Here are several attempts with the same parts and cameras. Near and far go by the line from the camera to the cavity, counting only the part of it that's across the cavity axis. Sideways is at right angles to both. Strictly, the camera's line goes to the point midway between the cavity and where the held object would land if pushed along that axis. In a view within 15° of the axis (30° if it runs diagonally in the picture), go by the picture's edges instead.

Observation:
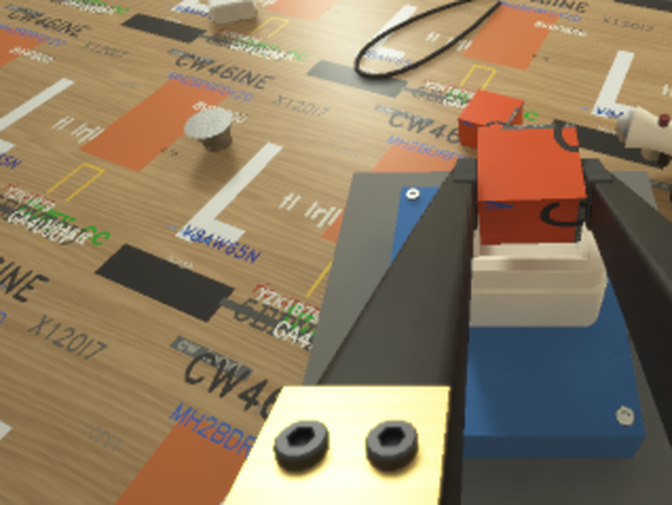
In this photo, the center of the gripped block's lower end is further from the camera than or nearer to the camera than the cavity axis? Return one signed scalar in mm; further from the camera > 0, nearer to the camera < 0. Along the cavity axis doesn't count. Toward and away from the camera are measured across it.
-5.8
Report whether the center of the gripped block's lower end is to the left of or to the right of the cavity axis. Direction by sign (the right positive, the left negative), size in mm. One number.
0.0
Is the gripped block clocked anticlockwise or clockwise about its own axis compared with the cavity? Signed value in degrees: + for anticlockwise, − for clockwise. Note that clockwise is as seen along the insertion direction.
0

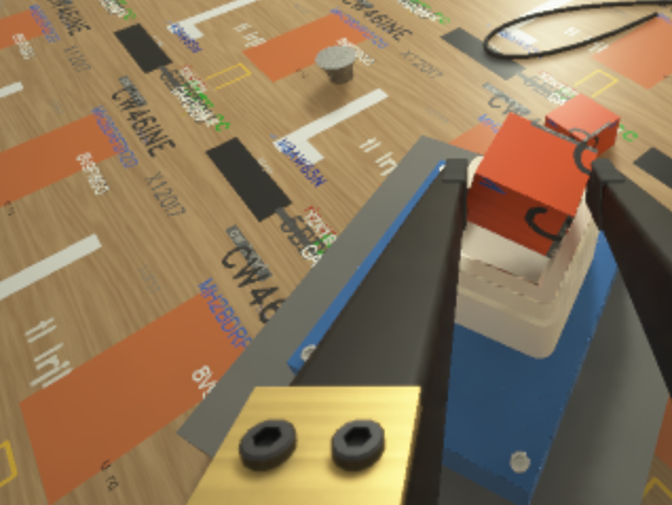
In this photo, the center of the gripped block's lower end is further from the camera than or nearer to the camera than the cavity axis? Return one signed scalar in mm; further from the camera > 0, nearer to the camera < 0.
+1.8
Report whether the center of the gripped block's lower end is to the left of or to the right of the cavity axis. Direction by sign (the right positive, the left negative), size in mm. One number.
+3.3
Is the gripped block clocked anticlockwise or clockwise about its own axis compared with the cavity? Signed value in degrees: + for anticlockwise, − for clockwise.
+5

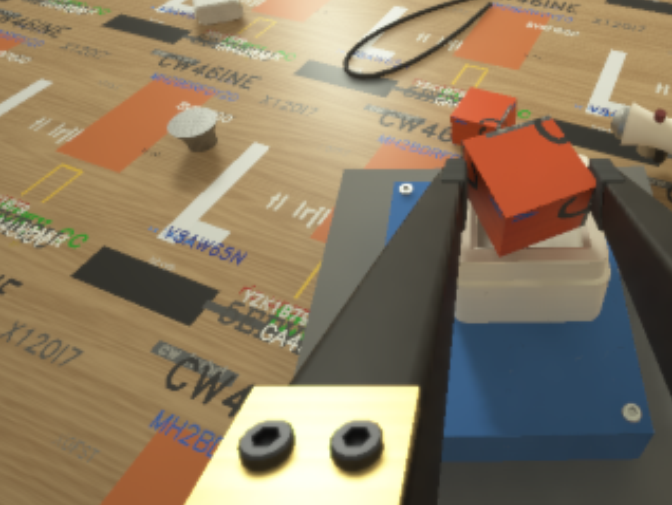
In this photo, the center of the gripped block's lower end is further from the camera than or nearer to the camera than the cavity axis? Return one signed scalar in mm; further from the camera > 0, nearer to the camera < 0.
-3.8
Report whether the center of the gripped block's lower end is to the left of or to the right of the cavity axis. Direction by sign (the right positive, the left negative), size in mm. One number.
-1.9
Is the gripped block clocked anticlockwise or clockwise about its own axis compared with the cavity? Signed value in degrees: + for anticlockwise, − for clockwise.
+24

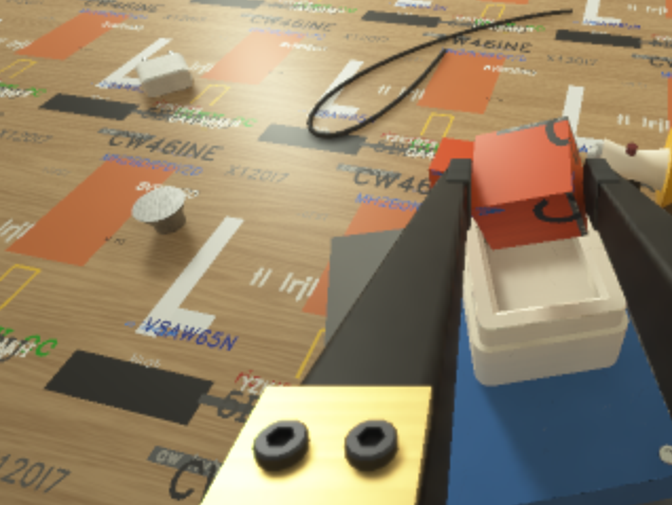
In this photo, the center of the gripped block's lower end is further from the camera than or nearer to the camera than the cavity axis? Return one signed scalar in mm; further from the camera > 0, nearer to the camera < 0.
+5.5
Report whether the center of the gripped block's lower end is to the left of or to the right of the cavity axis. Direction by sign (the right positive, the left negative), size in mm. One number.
-1.4
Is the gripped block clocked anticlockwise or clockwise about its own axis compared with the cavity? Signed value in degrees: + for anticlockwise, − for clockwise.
-13

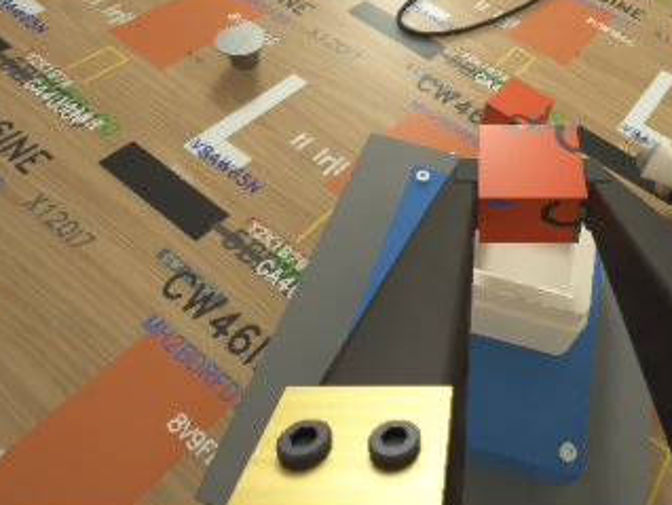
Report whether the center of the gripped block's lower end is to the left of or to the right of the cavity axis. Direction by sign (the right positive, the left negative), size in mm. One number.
-4.4
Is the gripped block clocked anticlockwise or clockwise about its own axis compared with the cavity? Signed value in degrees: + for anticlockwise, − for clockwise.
+12

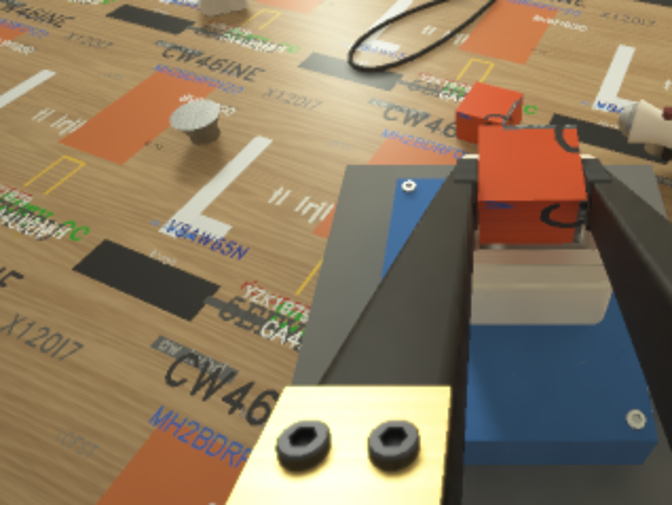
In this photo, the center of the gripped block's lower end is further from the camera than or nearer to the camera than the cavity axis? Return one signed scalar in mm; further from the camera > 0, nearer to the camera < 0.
-1.6
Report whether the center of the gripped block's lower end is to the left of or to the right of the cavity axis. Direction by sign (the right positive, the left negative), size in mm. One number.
-1.5
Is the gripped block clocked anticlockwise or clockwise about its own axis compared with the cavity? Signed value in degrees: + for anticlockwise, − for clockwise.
0

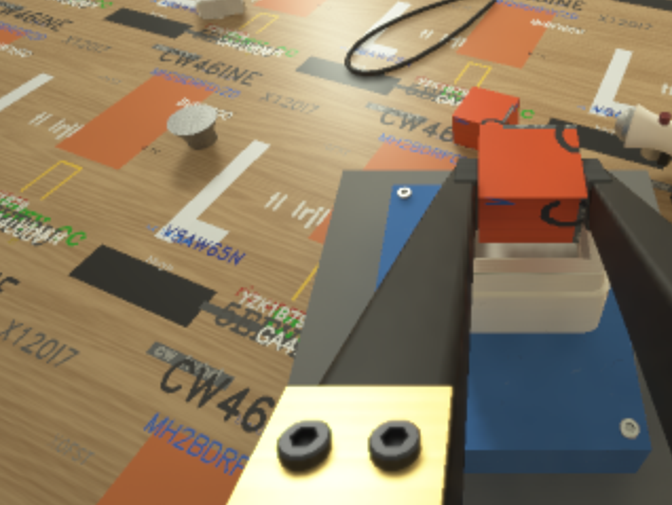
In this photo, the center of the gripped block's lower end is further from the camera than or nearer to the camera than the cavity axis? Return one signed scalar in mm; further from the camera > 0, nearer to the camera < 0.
0.0
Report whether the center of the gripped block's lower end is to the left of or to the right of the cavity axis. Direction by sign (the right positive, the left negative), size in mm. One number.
0.0
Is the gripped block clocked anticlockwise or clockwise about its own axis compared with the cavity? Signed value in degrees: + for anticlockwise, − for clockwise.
0
